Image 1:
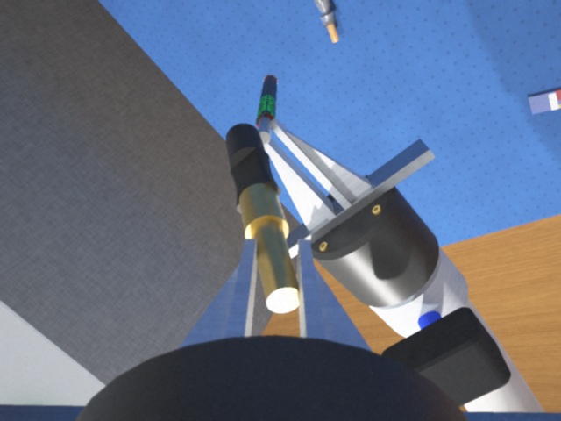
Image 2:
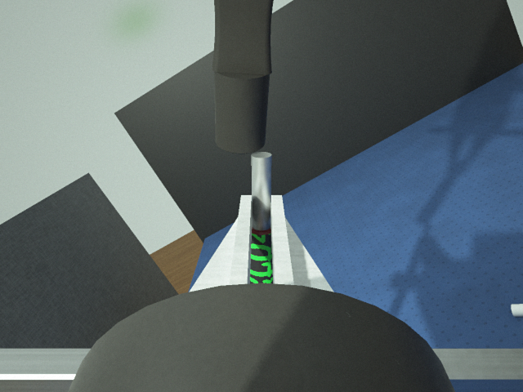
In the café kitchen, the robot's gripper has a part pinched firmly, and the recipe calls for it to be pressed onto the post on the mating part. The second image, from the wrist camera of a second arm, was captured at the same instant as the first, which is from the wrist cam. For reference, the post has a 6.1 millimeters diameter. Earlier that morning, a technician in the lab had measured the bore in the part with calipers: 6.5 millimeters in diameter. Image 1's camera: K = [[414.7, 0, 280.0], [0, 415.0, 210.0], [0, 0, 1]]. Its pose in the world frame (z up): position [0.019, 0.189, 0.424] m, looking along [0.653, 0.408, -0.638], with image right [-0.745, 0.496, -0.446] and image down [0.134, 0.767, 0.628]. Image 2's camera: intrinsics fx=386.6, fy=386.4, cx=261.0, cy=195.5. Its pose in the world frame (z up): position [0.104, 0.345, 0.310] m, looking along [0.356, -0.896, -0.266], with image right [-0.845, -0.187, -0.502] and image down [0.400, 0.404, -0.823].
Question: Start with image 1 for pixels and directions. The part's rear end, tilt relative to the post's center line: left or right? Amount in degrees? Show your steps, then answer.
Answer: Leading end at [243, 139]
50 mm back along its center line: [259, 202]
If it were straight, that would be at [230, 186]
The difference has a component of 31.1 px right
At about 2.95 px/mm, that's 31.1 / 2.95 = 10.5 mm
Its rear end leans asin(10.5 / 50) = 12° that way, so its leading end points left
Final answer: 12° right

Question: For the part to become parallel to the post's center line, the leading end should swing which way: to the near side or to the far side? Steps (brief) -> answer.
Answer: Leading end at [243, 139]
50 mm back along its center line: [259, 202]
If it were straight, that would be at [230, 186]
The difference has a component of 12.3 px to the far side
At about 2.63 px/mm, that's 12.3 / 2.63 = 4.7 mm
Its rear end leans asin(4.7 / 50) = 5° that way, so its leading end points to the near side
Final answer: Far side

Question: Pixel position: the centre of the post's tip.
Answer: [263, 138]

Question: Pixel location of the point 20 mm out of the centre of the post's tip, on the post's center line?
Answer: [261, 153]

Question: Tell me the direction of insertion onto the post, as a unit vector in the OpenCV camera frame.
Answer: [0.00, -0.47, 0.88]

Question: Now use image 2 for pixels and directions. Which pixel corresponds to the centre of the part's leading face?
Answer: [240, 141]

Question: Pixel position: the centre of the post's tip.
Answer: [261, 154]

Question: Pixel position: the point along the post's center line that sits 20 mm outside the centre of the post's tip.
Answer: [261, 86]

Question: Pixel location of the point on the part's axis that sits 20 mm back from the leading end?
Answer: [241, 79]

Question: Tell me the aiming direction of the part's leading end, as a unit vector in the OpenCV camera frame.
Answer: [-0.05, 0.79, 0.60]

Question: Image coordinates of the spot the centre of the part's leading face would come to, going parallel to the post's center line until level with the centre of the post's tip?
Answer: [240, 148]

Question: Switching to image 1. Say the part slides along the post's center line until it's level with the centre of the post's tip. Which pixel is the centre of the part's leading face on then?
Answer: [243, 137]
